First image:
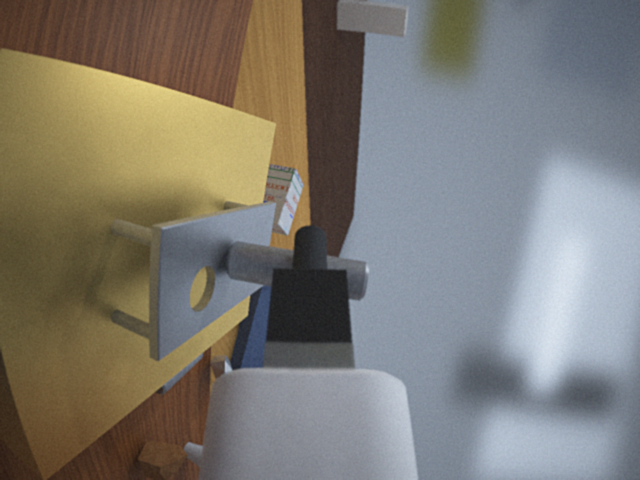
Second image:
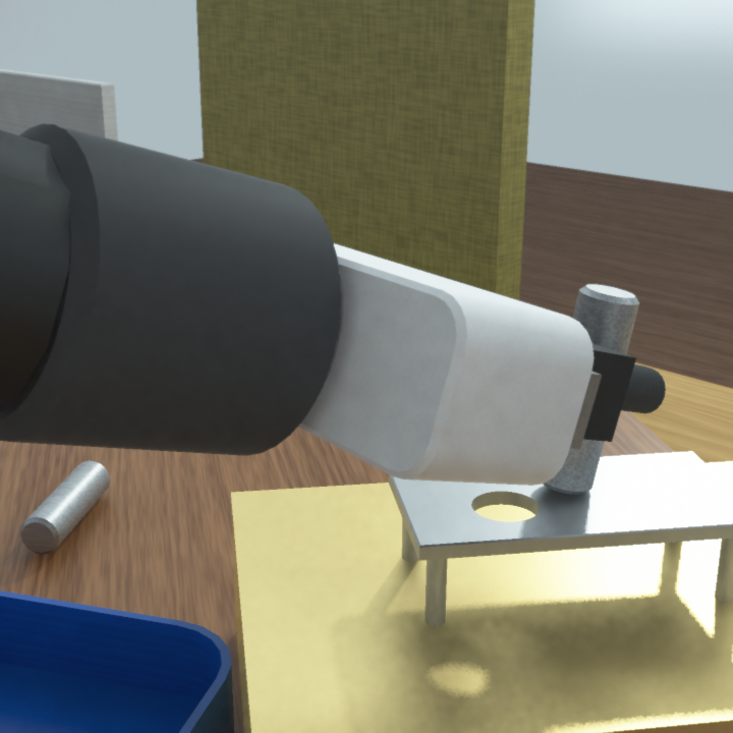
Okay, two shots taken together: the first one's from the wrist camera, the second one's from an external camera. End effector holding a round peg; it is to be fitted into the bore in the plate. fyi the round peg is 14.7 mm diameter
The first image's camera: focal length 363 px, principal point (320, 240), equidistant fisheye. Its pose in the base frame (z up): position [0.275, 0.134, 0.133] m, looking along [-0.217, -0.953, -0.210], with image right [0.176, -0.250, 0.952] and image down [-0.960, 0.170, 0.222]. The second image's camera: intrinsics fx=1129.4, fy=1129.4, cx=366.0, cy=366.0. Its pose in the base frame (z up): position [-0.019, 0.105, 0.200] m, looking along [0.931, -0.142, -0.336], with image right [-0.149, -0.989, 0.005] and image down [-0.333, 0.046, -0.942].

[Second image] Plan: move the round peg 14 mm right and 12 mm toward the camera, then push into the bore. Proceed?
Not yet. That move goes the wrong way. Swing the round peg's rear end 9 degrees left and 5 degrees toward the camera, pivoting on its tip. Move the round peg 14 mm left and 12 mm toward the camera. Then push it straight in.
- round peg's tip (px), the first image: (231, 259)
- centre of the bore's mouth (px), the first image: (203, 289)
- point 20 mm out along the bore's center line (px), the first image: (254, 305)
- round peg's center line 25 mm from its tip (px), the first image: (295, 270)
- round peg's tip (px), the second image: (563, 484)
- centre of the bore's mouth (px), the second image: (505, 506)
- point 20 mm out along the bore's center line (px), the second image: (509, 431)
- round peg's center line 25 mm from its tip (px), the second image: (585, 392)
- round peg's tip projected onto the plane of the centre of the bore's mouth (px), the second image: (562, 489)
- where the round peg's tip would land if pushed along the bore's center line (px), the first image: (228, 258)
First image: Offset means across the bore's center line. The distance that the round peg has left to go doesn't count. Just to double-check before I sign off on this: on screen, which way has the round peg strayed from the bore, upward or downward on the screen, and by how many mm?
Upward, 13 mm
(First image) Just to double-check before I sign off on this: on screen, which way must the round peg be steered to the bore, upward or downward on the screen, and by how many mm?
Downward, 13 mm
